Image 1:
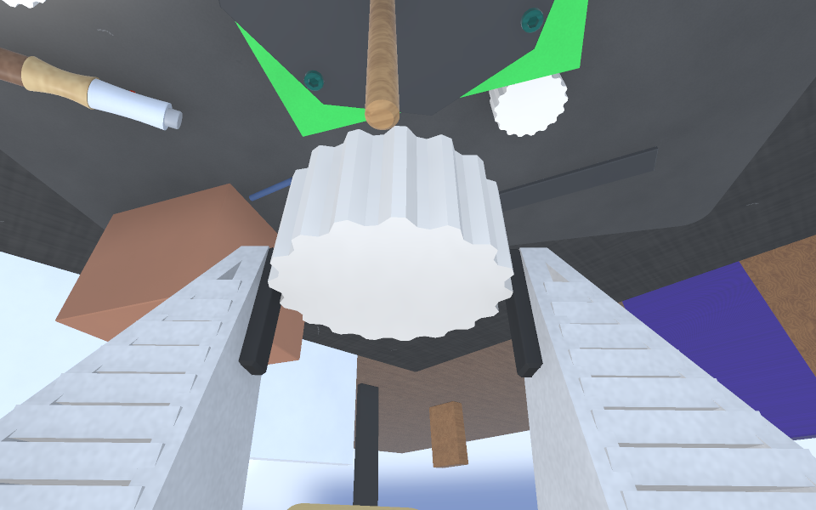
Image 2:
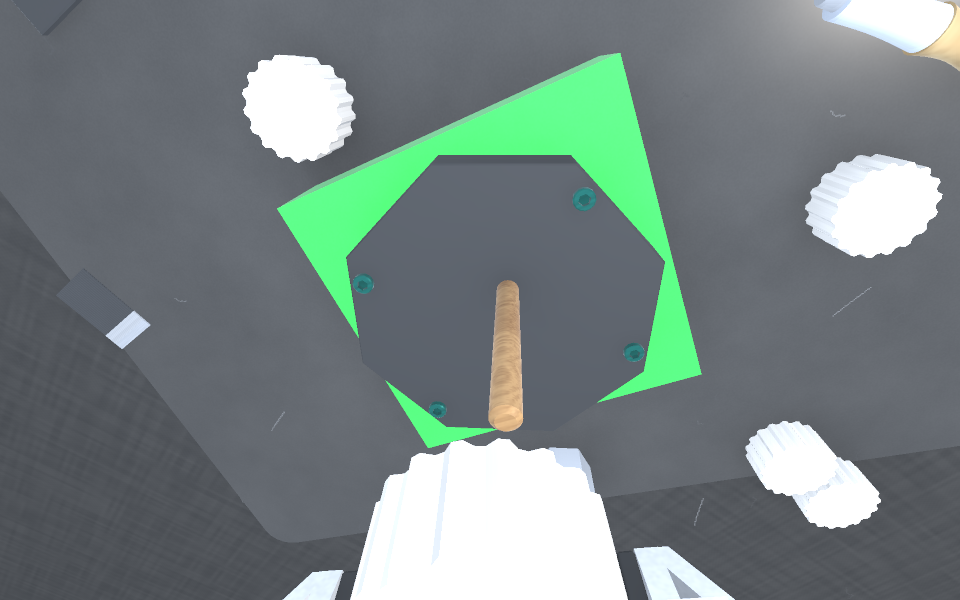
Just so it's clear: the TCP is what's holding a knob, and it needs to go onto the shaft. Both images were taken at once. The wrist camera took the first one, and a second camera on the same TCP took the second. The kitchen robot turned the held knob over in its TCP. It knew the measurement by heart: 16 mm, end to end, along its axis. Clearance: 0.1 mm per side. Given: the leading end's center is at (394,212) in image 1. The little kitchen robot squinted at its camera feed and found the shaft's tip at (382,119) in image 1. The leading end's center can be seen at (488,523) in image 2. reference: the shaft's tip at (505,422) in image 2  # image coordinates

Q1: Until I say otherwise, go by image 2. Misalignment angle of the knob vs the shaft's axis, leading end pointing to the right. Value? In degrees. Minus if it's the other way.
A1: -2

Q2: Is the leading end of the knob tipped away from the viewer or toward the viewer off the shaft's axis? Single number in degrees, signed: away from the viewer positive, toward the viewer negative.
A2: 0

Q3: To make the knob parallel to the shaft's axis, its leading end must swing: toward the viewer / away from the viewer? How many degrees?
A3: 0°

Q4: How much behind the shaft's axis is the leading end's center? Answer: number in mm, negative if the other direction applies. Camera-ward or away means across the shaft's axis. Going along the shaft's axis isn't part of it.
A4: -1.6
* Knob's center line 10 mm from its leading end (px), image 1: (393,260)
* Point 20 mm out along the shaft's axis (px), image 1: (382,188)
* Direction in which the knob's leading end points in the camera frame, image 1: [0.01, -0.81, 0.58]
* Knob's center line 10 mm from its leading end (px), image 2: (488,590)
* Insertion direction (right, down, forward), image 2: [0.07, -0.45, 0.89]
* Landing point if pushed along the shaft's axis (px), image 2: (494,416)
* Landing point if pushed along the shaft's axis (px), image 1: (392,126)
